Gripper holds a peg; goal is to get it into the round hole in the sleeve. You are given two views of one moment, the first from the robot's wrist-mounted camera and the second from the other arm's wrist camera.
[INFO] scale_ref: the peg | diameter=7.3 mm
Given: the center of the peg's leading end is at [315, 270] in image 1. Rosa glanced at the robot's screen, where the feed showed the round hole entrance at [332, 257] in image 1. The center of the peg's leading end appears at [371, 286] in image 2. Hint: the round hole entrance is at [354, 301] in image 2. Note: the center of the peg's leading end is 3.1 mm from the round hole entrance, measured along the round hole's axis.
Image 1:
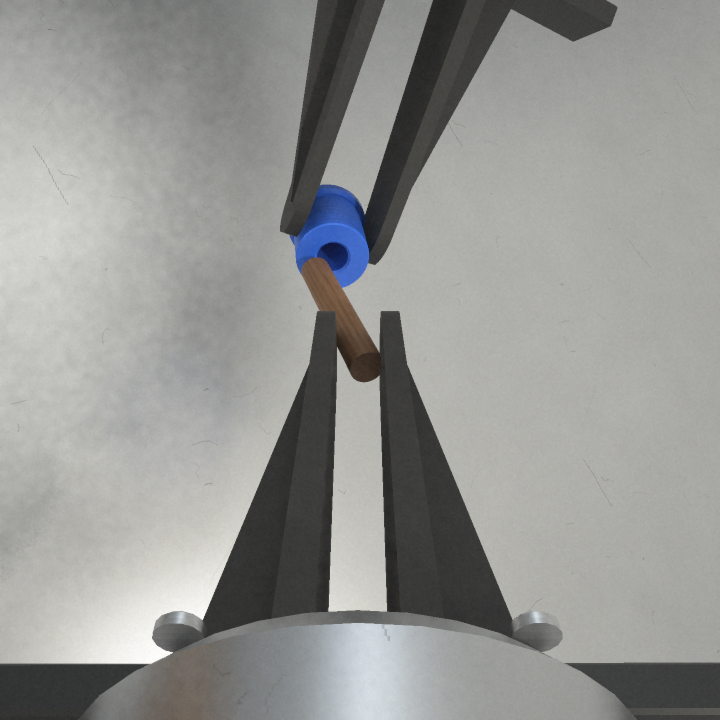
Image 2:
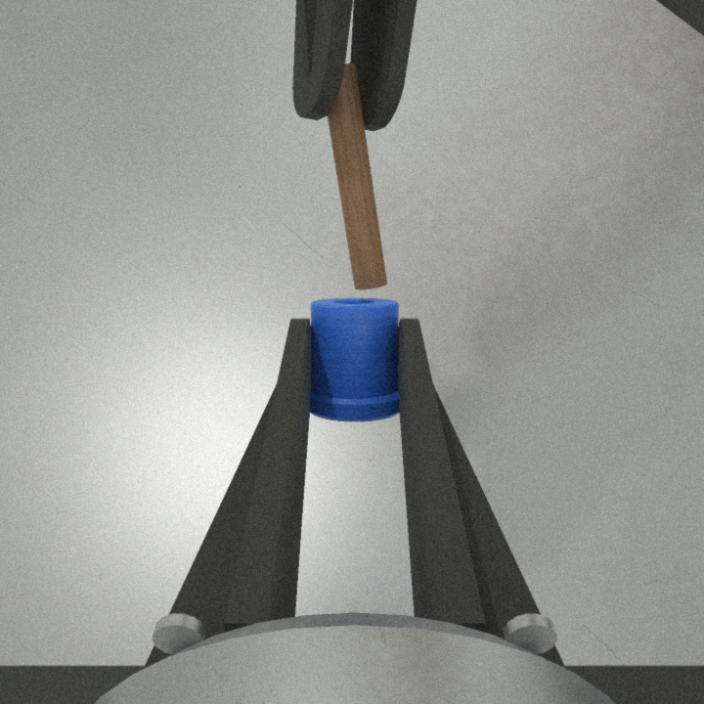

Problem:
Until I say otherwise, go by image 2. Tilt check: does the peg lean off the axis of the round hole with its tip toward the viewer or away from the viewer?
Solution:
Away
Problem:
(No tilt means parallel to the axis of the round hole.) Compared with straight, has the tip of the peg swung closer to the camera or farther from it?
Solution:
farther
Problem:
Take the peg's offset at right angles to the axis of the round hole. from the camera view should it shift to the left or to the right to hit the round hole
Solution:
to the left
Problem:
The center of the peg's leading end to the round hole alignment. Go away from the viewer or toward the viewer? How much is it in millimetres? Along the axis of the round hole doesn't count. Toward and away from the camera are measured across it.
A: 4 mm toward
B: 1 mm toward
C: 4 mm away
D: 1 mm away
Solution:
A
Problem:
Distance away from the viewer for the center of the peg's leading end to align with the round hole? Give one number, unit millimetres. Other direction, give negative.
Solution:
-4
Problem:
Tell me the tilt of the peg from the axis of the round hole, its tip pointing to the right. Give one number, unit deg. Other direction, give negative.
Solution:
8.9
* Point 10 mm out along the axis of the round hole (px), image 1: [335, 275]
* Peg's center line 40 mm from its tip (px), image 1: [359, 353]
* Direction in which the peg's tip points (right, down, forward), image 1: [-0.29, -0.54, 0.79]
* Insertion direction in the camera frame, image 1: [-0.11, -0.57, 0.82]
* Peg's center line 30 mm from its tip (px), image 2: [349, 146]
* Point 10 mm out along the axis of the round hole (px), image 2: [354, 255]
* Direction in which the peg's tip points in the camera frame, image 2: [0.16, 0.96, 0.25]
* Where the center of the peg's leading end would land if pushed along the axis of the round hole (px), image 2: [371, 300]
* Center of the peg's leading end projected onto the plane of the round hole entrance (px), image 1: [314, 264]
